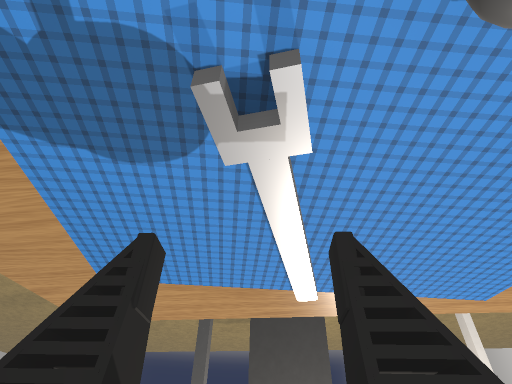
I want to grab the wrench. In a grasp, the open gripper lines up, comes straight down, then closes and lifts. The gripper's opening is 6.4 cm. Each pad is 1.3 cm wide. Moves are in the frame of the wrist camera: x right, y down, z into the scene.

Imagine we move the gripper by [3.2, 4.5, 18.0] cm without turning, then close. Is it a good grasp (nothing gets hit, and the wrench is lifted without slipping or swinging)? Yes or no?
No

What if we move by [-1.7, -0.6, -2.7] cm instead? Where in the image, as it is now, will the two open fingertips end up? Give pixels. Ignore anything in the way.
[76, 238] and [295, 237]

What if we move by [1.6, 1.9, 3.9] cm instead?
[215, 267] and [343, 267]

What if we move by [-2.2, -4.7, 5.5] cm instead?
[152, 142] and [267, 140]

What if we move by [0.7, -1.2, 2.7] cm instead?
[193, 208] and [331, 207]

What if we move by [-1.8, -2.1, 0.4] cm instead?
[118, 188] and [281, 186]

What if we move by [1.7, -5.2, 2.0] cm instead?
[212, 119] and [358, 116]

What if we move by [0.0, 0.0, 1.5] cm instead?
[171, 237] and [322, 236]

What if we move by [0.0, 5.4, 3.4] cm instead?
[182, 341] and [313, 342]
